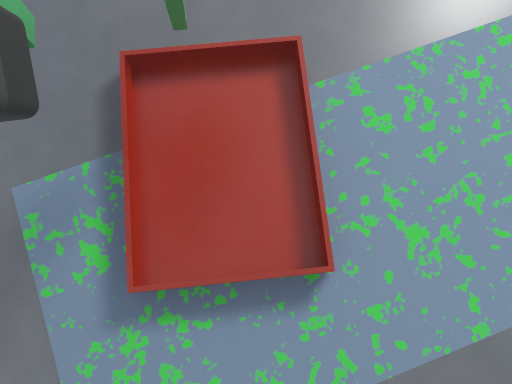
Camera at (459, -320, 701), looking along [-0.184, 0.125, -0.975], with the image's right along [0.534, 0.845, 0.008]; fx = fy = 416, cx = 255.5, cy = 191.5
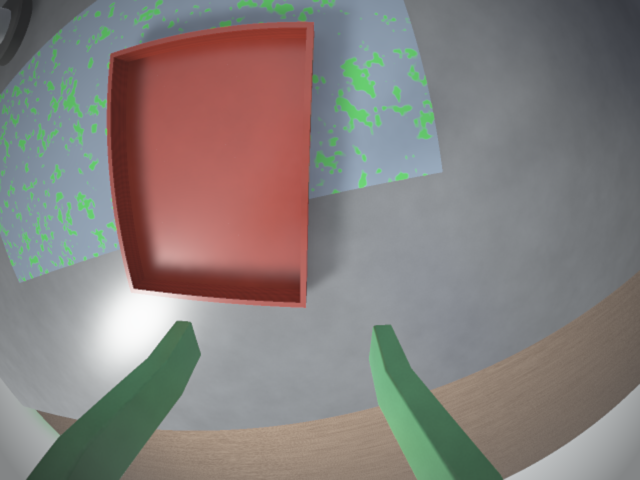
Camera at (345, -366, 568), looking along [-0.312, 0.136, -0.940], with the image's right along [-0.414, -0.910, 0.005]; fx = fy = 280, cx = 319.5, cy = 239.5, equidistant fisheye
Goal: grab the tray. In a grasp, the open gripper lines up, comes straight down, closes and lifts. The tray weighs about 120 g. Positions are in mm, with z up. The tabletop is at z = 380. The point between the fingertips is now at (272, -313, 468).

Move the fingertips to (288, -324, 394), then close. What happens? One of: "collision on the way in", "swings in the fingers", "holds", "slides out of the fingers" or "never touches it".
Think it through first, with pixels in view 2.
Open fingertips: (235, 249) and (360, 248)
Their height above the table: 14 mm
Way in: clear.
The fingers overlap it by 8 mm from their tips.
Width at the pads: 4 mm
Once gripped, the pads press on it head-on.
Weight: about 120 g
Center of mass: (203, 169), 88 mm horizontally from the middle of where it's gripped
The pads can hold that.
Answer: holds
